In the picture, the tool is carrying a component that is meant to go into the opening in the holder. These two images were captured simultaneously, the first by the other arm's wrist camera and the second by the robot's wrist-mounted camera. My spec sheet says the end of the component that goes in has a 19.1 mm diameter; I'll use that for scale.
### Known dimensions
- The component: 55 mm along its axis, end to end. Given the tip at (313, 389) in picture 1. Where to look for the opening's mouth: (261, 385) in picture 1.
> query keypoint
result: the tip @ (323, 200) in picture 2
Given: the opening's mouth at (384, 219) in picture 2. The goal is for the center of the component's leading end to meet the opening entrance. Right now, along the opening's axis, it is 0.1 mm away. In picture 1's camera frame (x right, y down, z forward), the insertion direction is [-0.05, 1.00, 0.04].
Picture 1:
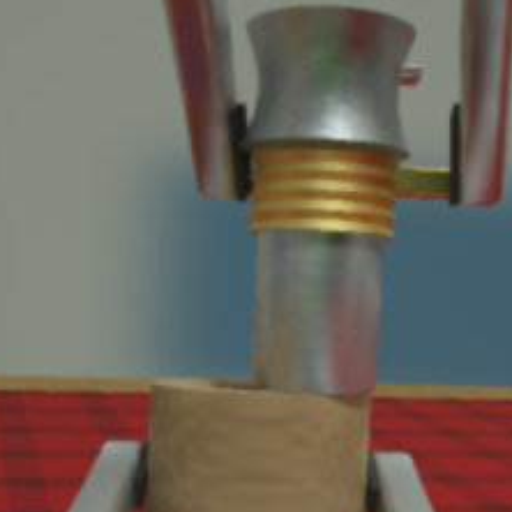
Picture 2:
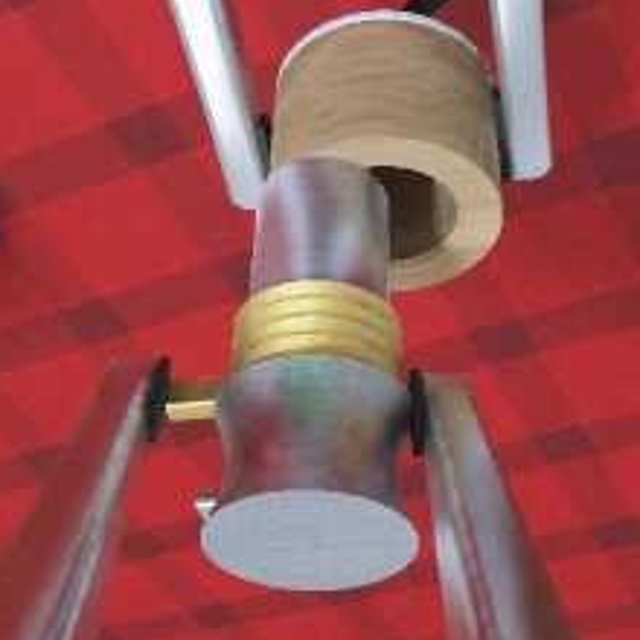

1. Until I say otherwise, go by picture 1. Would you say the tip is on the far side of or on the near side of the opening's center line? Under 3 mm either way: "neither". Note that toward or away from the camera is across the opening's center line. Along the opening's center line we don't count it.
near side

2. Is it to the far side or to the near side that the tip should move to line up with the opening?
far side

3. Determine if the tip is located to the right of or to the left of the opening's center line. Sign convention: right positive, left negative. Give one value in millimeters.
8.2

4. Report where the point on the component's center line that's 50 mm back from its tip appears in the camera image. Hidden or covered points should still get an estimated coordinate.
(329, 62)

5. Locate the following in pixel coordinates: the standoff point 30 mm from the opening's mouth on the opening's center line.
(270, 197)

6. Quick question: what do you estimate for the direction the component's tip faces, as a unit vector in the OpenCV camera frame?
[-0.05, 1.00, 0.04]

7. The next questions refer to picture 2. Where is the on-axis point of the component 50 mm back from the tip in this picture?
(311, 508)

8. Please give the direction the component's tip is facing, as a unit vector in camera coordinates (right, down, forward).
[0.01, -0.77, 0.63]

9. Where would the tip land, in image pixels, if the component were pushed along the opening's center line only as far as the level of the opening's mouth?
(323, 199)

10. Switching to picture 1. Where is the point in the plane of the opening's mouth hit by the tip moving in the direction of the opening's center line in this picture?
(313, 390)

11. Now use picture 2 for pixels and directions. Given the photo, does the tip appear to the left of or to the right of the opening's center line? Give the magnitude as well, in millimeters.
left, 9.1 mm

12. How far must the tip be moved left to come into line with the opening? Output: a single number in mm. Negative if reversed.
-9.1
